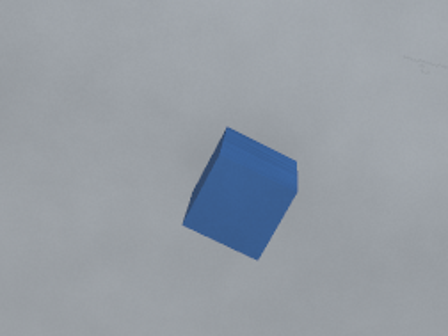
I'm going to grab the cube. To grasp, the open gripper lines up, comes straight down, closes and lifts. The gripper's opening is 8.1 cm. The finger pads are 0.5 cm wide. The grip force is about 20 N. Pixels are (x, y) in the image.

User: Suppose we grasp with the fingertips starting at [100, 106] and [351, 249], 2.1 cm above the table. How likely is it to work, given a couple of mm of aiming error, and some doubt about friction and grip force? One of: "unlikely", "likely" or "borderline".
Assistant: borderline
